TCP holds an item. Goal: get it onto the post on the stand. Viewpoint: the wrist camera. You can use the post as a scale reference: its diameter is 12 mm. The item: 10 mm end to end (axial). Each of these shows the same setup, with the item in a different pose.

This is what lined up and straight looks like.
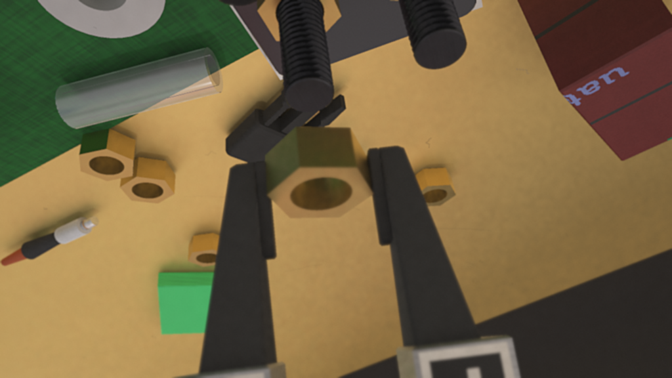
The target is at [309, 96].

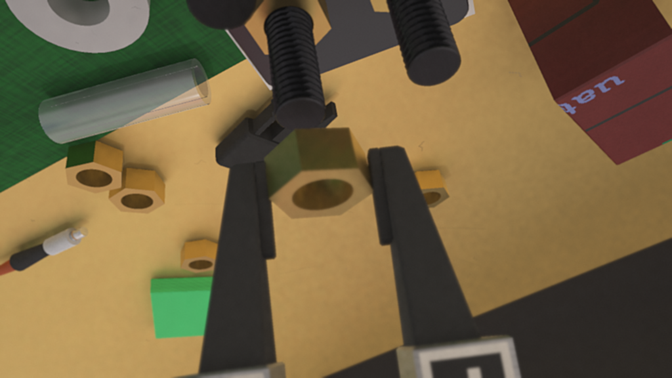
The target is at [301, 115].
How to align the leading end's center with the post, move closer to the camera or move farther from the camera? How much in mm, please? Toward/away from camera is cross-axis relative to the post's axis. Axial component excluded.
0.0 mm
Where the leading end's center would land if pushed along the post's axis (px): [309, 114]
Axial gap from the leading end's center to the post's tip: 11.1 mm

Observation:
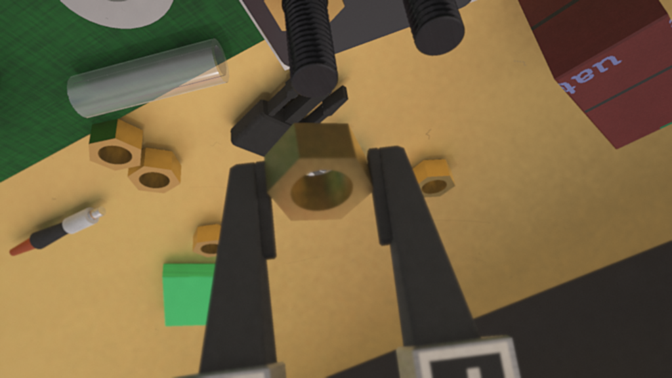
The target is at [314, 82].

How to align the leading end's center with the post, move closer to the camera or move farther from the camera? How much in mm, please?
Farther, 2.2 mm
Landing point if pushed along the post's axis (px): [306, 76]
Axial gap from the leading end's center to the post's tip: 23.4 mm

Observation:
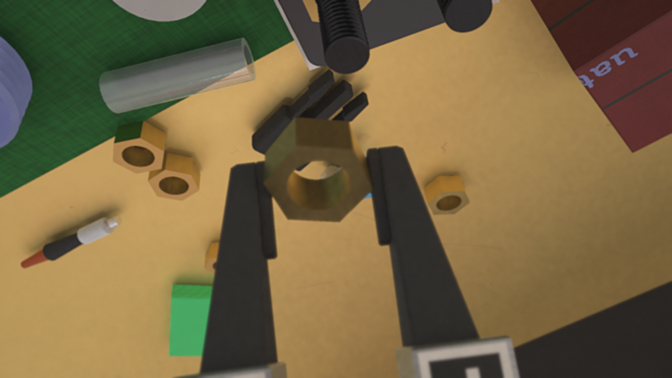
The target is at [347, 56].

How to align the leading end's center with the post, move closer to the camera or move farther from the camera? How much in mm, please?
Closer, 0.1 mm
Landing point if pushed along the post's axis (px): [306, 63]
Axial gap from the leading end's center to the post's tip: 32.0 mm

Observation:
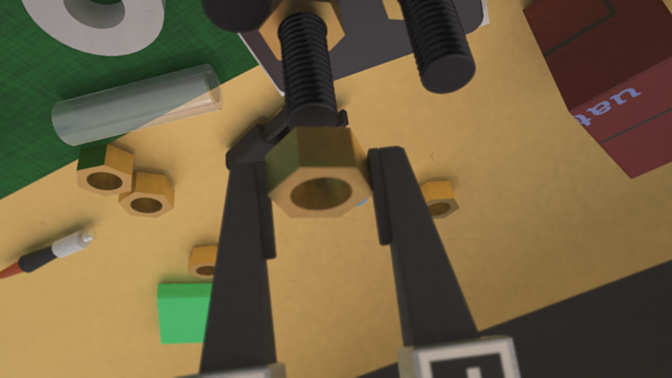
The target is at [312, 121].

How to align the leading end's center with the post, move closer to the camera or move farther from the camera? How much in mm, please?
0.0 mm
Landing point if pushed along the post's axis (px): [312, 121]
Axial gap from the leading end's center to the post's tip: 9.2 mm

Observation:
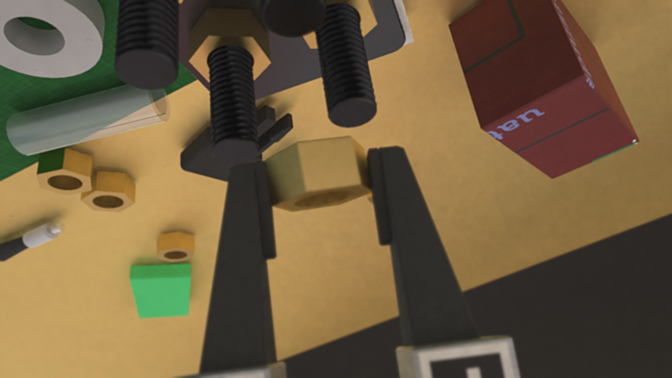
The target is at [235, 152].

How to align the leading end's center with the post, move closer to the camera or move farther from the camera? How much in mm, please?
Farther, 15.9 mm
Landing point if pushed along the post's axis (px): [309, 108]
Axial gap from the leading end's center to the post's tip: 12.0 mm

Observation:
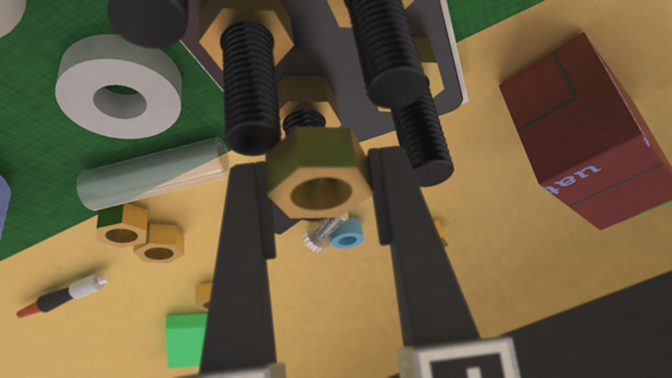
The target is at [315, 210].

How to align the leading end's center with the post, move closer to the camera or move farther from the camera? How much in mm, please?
Farther, 26.7 mm
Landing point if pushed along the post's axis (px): [315, 148]
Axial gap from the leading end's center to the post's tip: 1.5 mm
